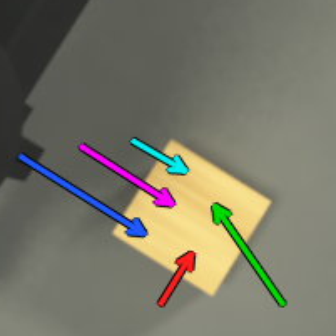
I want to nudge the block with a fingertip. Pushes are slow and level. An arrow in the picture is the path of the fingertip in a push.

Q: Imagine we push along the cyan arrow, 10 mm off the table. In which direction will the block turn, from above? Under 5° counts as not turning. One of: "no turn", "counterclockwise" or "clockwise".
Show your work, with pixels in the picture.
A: The push goes from (133, 141) to (184, 170).
In the picture, it goes mostly right.
The center of mass is at (193, 218).
The push's line passes above the center of mass.
Pushing right, above the center of mass, turns it clockwise.
Answer: clockwise
